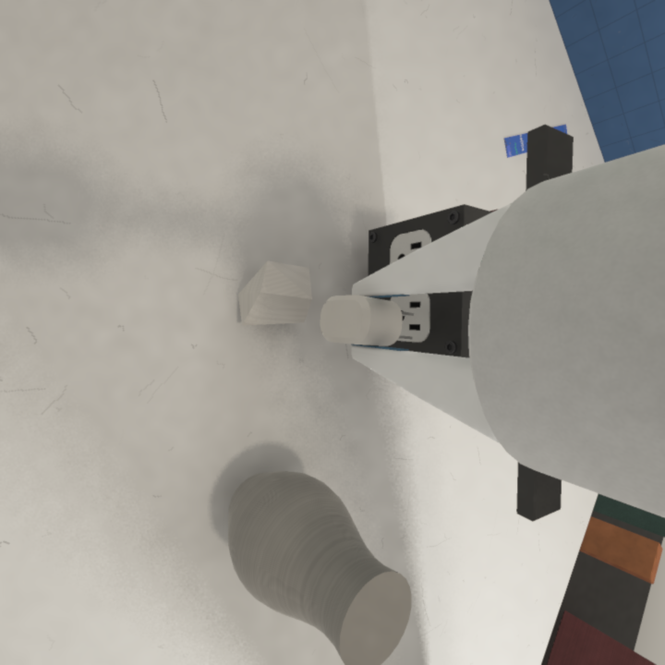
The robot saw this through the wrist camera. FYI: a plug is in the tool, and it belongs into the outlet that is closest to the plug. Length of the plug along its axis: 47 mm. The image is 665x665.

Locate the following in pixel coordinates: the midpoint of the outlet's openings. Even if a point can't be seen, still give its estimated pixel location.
(408, 315)
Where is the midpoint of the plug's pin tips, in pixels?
(401, 325)
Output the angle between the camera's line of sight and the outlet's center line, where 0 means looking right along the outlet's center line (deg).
44
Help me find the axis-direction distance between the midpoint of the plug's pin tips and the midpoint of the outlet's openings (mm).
7.9
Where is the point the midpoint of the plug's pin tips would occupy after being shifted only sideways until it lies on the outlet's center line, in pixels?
(398, 315)
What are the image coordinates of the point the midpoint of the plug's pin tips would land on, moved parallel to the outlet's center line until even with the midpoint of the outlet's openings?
(411, 325)
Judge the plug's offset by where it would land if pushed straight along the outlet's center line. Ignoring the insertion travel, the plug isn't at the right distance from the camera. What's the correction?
Move it farther from the camera.
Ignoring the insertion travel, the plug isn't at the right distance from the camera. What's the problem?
It's too close to the camera.
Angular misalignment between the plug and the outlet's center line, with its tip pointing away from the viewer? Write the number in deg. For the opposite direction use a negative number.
7
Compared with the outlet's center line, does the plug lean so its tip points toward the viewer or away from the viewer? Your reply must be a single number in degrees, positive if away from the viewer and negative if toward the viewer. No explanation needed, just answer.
7
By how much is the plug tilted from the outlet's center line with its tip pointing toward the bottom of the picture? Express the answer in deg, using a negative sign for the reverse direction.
5
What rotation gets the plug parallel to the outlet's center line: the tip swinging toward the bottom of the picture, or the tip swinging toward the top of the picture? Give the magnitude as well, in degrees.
5° up
